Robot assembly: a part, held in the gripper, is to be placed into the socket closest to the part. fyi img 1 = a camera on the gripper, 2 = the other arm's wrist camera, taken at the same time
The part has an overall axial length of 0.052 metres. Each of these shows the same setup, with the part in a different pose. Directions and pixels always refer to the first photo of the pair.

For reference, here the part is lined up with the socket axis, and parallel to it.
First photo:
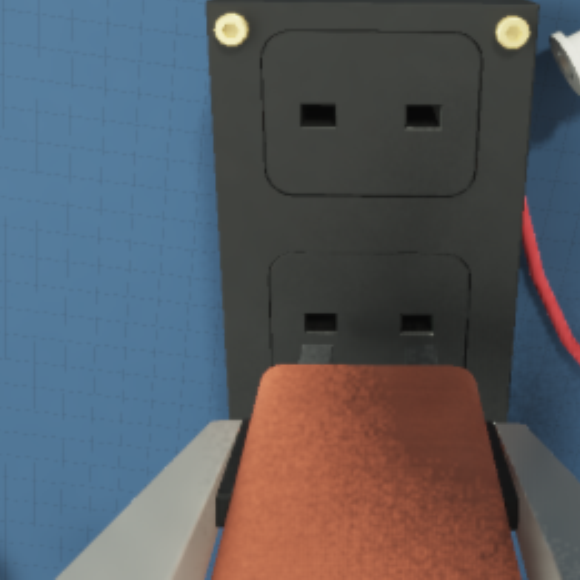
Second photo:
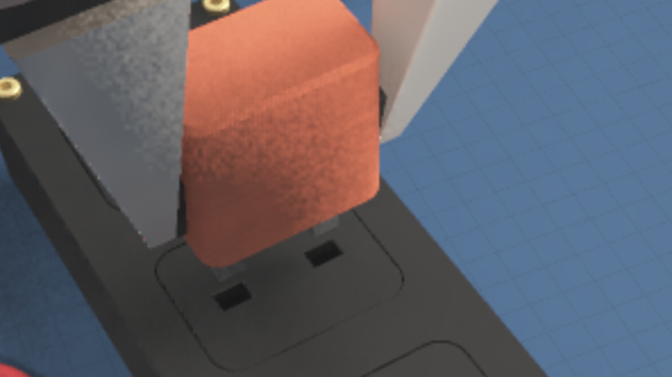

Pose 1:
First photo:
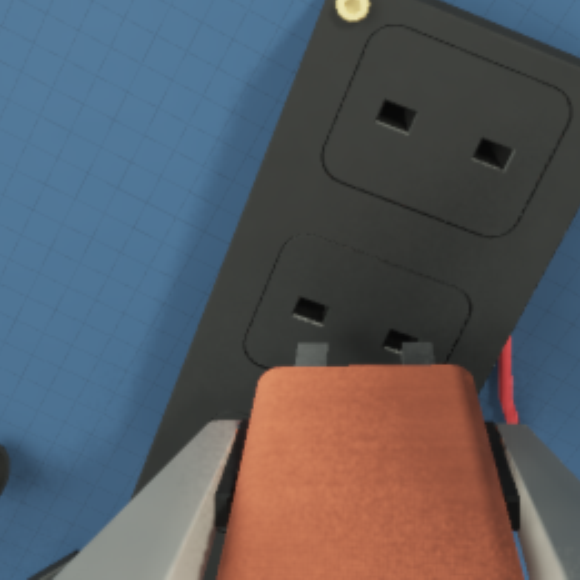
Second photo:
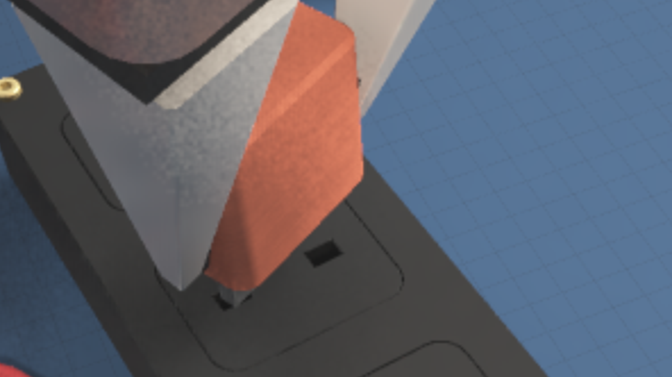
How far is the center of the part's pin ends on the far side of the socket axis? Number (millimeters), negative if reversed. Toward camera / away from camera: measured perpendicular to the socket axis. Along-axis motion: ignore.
-1

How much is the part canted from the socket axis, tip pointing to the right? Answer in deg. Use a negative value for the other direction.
-2

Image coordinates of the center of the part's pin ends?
[364, 349]

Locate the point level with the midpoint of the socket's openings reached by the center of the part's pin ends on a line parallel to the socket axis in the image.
[365, 324]

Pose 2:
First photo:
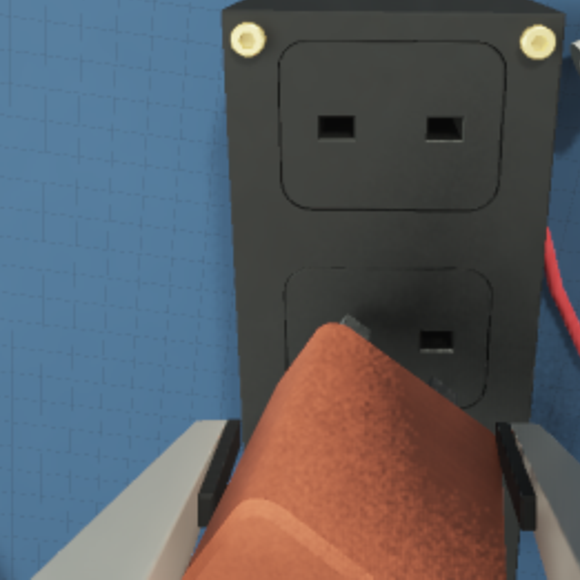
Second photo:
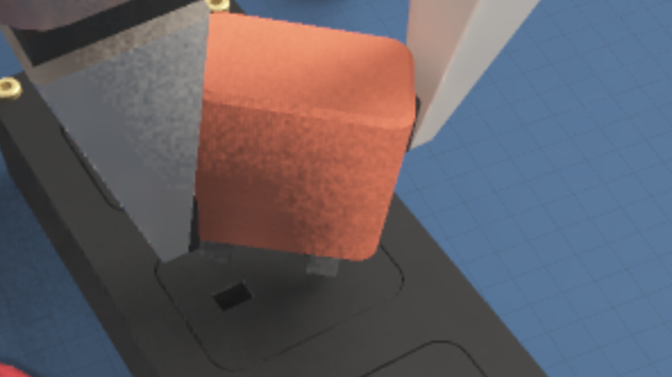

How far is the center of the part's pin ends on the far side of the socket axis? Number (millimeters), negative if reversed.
0

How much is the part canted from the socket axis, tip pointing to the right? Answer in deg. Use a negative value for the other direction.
11

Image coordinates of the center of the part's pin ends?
[397, 358]

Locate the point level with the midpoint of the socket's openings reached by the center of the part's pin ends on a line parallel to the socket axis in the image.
[396, 340]

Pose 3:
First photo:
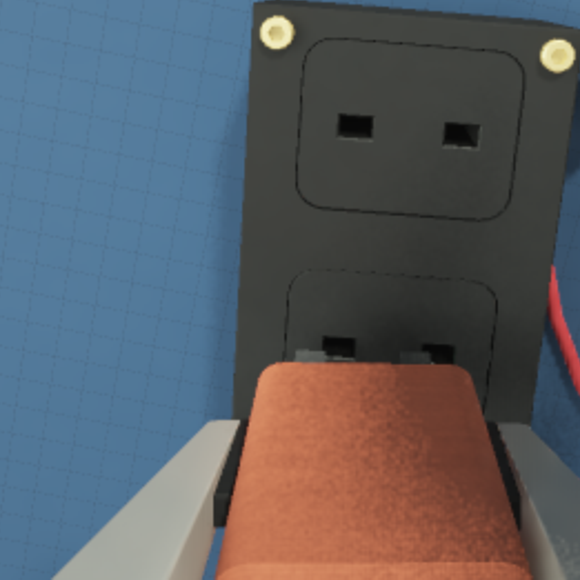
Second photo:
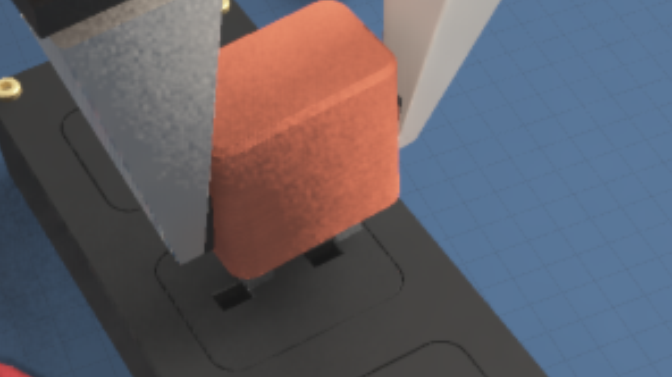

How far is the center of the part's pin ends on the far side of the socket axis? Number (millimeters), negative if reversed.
-1

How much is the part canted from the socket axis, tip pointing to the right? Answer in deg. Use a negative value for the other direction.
-2

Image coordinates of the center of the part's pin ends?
[362, 358]

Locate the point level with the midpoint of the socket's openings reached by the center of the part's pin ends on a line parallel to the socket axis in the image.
[362, 350]
